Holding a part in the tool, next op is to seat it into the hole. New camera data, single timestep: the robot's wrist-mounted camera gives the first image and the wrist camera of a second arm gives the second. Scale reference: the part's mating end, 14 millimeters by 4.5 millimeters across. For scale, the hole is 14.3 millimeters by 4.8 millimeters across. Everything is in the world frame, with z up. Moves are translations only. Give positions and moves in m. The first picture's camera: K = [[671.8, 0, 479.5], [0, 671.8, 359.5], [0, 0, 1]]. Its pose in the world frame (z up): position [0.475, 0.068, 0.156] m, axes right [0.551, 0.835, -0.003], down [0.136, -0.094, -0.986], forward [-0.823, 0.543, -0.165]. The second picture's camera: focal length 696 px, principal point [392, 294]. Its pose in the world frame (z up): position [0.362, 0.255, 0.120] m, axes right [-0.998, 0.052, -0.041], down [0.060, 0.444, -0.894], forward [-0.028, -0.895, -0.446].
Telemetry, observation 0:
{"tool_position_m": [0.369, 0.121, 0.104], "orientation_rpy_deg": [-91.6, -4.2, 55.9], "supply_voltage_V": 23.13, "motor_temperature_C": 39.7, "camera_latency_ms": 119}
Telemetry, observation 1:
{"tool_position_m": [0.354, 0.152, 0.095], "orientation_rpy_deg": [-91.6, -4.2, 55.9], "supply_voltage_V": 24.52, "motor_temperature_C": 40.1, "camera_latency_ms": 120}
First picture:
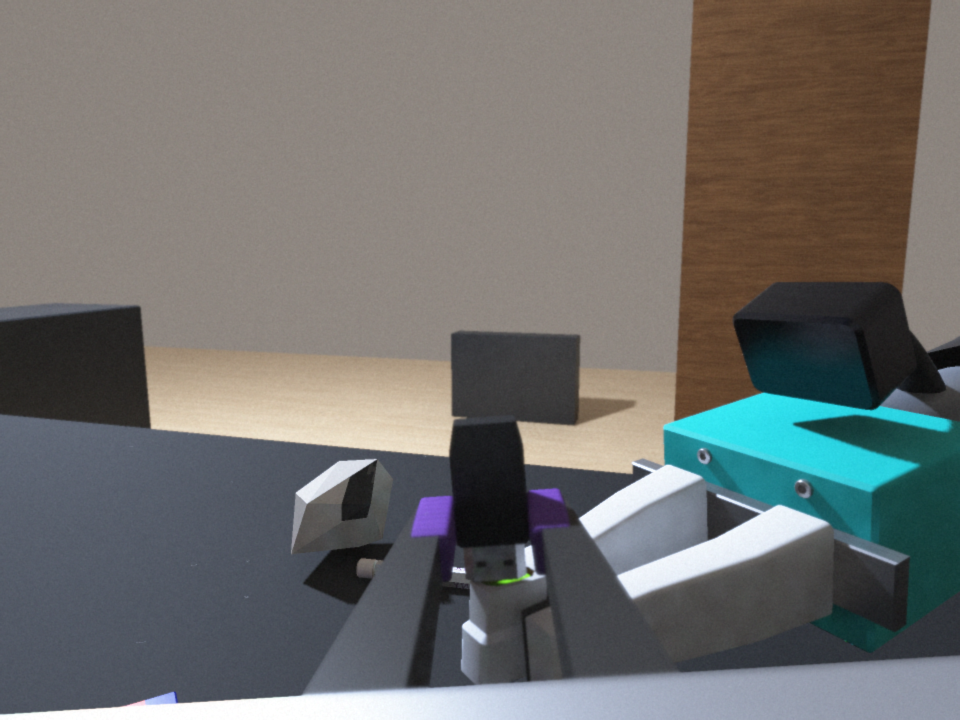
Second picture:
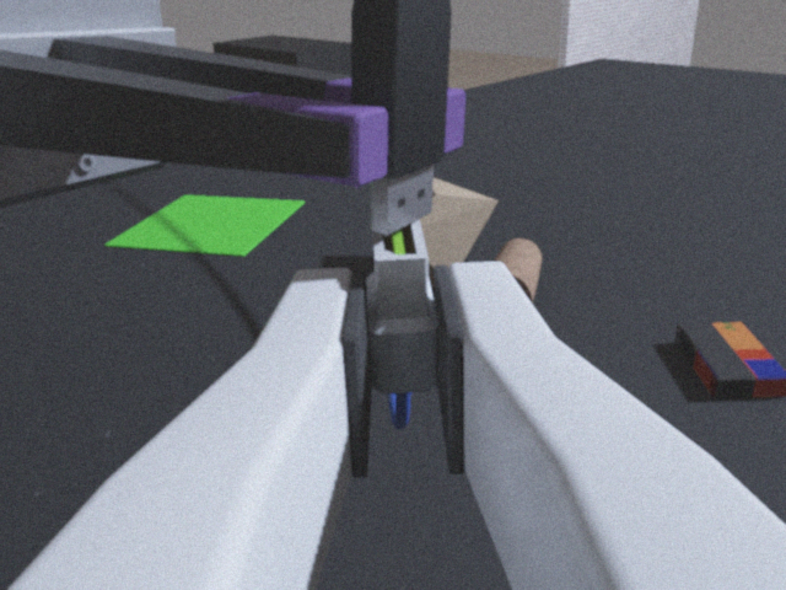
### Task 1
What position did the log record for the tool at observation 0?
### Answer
[0.369, 0.121, 0.104]
